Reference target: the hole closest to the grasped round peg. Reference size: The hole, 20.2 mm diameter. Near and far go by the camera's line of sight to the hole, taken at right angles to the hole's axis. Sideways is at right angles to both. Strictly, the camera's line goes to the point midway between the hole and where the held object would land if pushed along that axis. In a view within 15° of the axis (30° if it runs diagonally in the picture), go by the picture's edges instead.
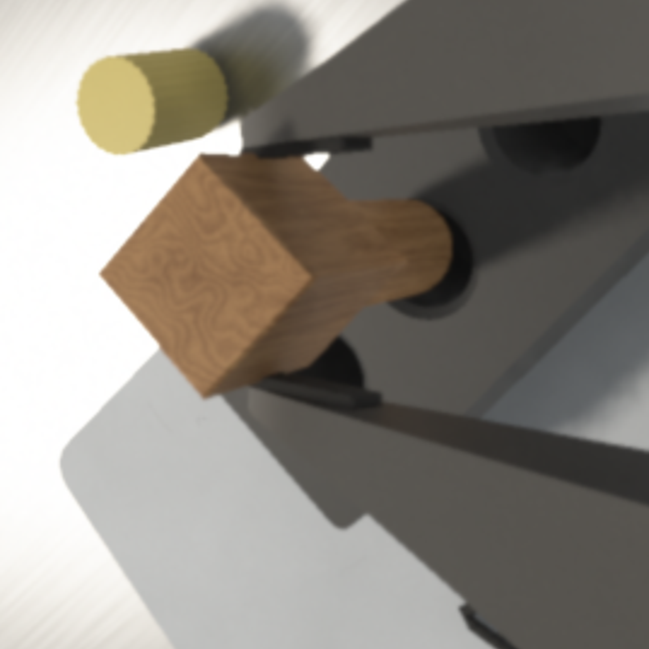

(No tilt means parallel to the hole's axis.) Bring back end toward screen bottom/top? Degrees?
Toward screen bottom, 4°
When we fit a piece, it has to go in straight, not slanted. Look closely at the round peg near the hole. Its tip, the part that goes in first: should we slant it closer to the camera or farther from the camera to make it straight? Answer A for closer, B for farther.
A
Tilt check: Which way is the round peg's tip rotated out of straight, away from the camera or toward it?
The tip is rotated 11° away from the camera.
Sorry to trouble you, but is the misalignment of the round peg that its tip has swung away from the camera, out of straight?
Yes
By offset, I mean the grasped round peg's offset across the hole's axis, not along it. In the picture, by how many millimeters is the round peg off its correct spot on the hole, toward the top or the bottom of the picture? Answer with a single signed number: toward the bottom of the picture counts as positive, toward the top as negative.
-3.2 mm
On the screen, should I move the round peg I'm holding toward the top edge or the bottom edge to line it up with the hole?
bottom
